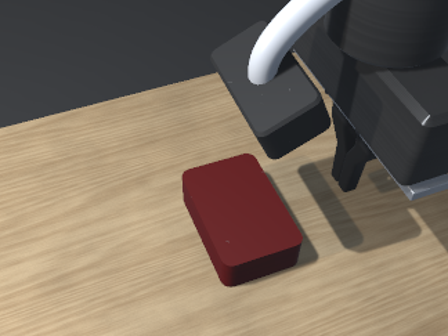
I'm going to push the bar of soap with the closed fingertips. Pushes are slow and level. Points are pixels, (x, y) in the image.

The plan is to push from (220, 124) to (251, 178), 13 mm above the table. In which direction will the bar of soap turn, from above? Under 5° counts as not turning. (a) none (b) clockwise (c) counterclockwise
b
